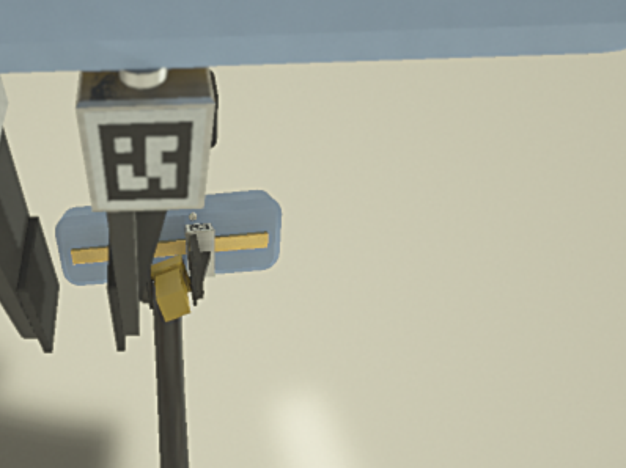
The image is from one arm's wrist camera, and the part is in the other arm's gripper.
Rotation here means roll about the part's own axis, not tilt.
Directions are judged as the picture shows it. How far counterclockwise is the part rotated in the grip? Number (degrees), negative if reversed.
16
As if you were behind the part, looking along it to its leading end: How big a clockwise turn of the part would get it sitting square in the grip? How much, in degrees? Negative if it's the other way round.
-16
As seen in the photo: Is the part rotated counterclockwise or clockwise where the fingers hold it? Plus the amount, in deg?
Counterclockwise, 16°
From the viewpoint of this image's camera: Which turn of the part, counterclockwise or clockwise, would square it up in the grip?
Clockwise
